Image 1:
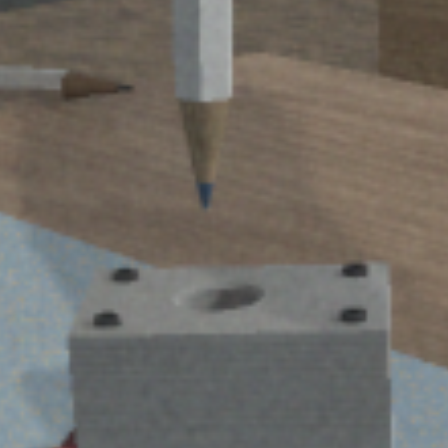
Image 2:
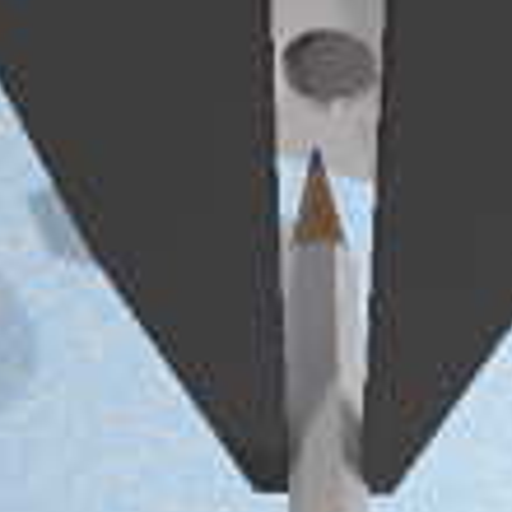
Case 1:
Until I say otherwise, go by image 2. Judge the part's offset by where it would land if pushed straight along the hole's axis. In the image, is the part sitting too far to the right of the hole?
No
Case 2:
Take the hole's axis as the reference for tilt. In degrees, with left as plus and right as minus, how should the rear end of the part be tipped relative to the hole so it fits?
+2°
